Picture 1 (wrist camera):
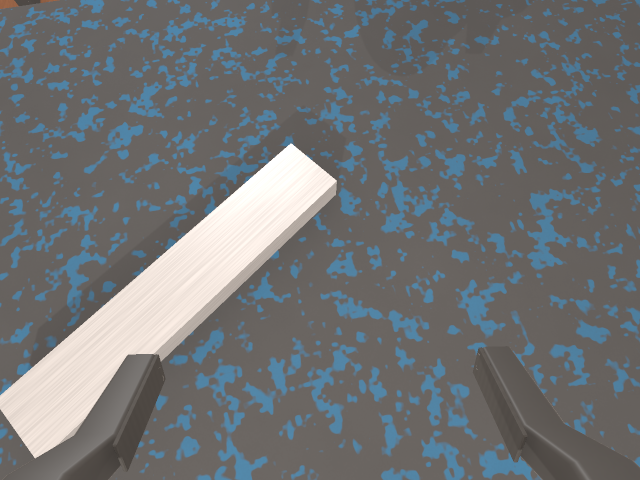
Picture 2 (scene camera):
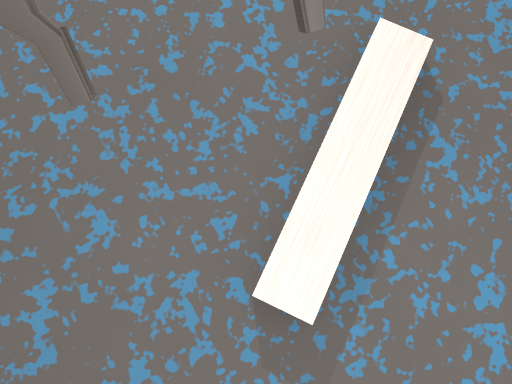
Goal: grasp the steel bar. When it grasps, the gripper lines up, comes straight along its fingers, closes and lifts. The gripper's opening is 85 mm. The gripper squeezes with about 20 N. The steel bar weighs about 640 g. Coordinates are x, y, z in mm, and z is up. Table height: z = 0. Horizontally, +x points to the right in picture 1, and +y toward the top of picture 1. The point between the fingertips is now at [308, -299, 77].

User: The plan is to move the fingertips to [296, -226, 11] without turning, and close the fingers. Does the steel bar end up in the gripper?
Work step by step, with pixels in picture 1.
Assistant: Open fingertips: [209, 219] and [381, 216]
Their height above the table: 11 mm
Way in: a finger hits the steel bar at [189, 237].
Answer: No

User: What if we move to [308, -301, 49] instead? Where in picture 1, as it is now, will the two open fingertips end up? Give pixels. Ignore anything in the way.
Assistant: [192, 377] and [446, 371]

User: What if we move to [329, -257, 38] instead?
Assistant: [265, 262] and [476, 258]

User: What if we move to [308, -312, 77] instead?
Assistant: [155, 417] and [482, 409]

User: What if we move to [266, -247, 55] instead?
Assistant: [90, 222] and [319, 218]

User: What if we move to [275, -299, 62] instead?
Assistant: [72, 369] and [350, 362]

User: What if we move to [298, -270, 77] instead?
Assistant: [142, 263] and [427, 257]

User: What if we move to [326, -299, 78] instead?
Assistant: [229, 366] and [544, 359]
